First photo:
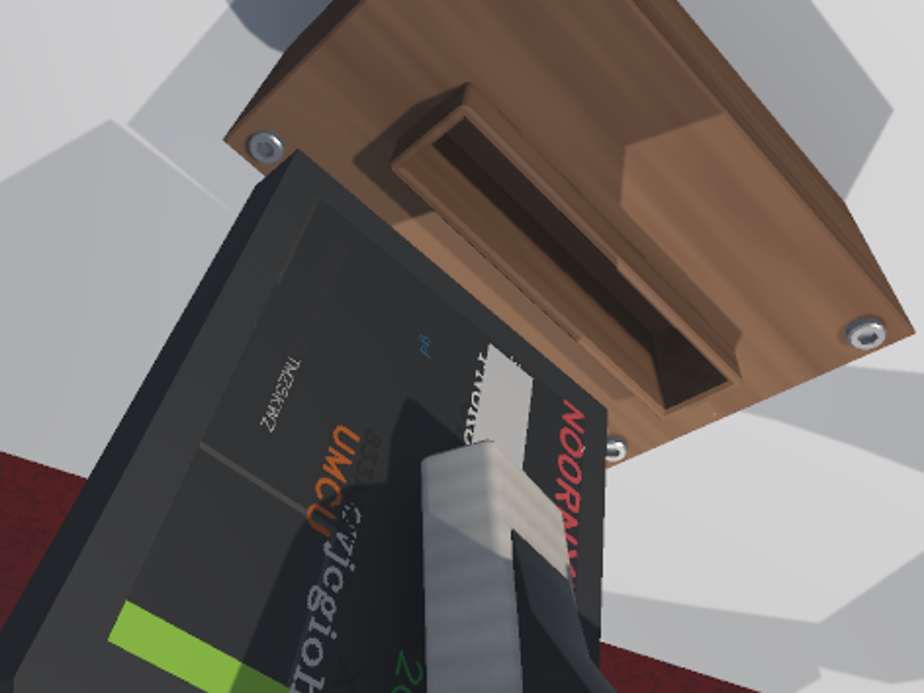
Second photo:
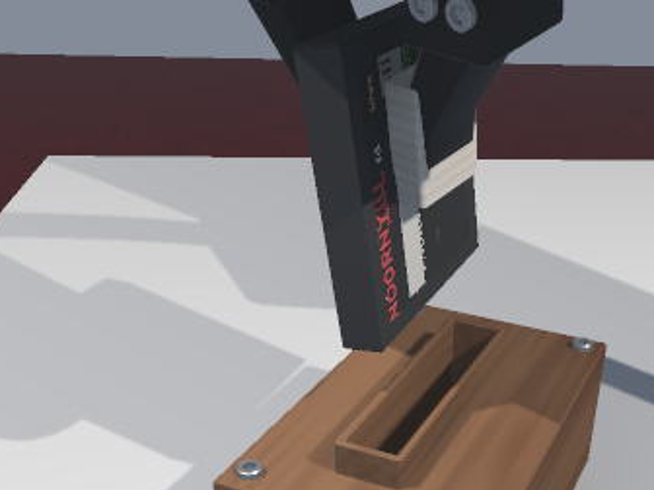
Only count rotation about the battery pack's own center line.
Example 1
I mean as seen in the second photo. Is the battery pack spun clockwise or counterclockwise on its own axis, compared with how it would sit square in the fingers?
counterclockwise
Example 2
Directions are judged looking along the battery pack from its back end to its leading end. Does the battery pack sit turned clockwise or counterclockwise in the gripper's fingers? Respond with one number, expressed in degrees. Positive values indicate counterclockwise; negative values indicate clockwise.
17
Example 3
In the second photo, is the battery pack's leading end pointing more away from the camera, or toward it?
away
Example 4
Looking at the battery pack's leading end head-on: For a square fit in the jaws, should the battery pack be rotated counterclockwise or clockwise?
counterclockwise
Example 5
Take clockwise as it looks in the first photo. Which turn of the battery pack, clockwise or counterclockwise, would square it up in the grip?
clockwise
